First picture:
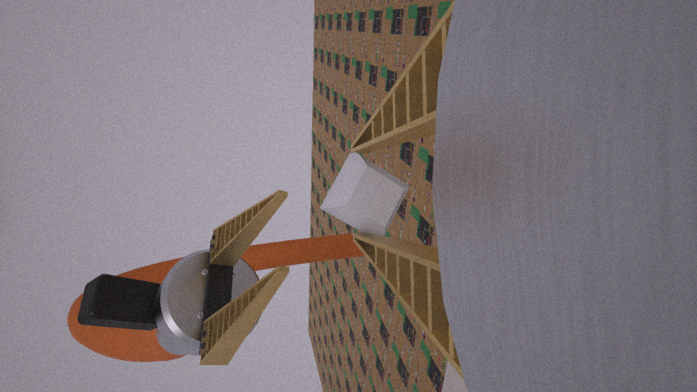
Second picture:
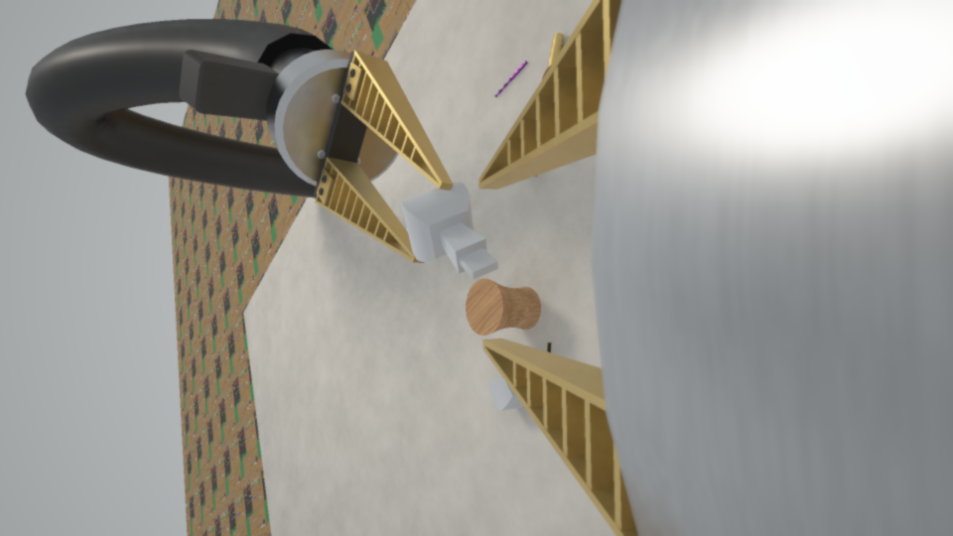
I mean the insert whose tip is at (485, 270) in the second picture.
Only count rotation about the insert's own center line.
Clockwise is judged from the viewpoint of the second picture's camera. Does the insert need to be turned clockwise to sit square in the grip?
yes
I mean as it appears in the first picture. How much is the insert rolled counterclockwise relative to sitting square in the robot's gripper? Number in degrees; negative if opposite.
-31
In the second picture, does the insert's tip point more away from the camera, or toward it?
toward
